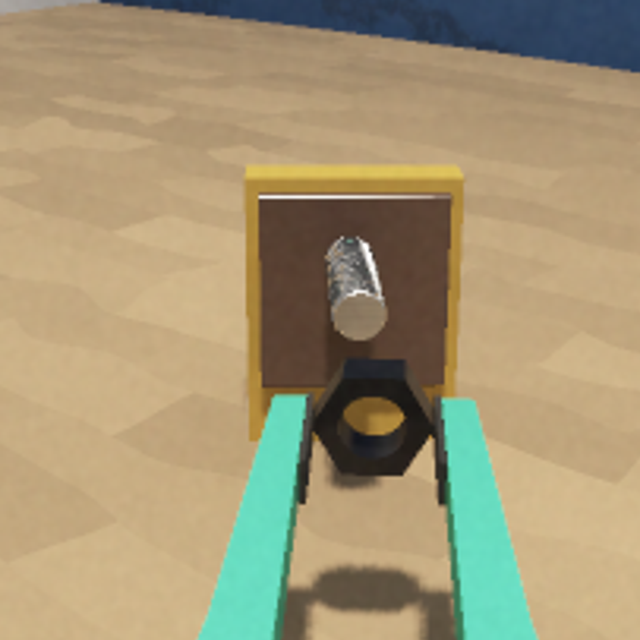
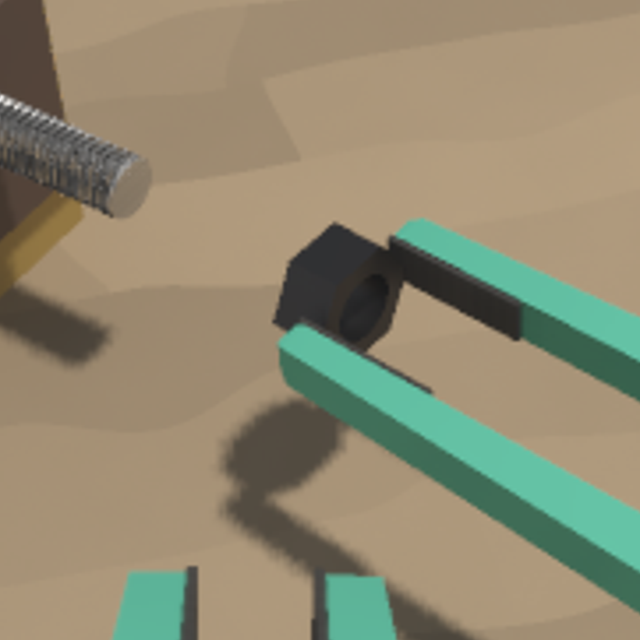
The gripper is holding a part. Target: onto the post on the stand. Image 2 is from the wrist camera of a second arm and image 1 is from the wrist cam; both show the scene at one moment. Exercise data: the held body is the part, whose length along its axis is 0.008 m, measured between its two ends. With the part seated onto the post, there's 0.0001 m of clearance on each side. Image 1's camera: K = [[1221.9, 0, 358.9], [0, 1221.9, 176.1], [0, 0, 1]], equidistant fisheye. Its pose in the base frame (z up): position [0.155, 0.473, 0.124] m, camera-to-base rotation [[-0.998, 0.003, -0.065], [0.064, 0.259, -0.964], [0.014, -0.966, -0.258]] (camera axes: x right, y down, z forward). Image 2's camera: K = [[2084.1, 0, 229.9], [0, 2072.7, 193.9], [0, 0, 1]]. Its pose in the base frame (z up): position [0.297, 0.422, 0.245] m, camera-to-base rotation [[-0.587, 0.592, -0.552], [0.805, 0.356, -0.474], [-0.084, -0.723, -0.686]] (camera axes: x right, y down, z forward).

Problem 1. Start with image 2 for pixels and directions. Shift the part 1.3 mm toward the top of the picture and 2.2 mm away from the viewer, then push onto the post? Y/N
No. That move goes the wrong way. Tilt the part's rear end 3 degrees toward the top of the picture and 6 degrees away from the viewer, pivoting on its leading end. Shift the part 1.3 mm toward the top of the picture and 2.2 mm toward the viewer. Then slide it straight on.
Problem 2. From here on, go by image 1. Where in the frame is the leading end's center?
(374, 405)
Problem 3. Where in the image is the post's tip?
(359, 317)
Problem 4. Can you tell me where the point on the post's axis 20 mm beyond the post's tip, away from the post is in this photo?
(367, 361)
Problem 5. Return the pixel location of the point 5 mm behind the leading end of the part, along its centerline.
(373, 418)
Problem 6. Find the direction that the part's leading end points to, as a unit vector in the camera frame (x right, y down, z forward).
[0.04, -0.21, 0.98]
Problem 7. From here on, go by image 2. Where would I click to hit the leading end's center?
(316, 282)
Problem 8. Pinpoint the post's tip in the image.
(132, 189)
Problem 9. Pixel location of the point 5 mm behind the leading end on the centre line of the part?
(344, 297)
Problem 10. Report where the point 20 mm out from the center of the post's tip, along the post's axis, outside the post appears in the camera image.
(246, 240)
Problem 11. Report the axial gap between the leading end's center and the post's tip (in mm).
31.3
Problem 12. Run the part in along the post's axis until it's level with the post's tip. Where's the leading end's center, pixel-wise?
(135, 200)
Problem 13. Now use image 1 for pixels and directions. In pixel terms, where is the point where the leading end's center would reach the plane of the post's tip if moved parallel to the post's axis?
(361, 330)
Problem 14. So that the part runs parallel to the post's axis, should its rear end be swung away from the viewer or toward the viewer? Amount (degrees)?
4 degrees away
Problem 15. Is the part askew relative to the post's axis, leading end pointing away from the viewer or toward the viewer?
Away
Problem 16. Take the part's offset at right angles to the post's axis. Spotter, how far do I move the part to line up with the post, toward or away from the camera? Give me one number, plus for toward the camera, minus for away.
+2.6 mm
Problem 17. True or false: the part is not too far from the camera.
False
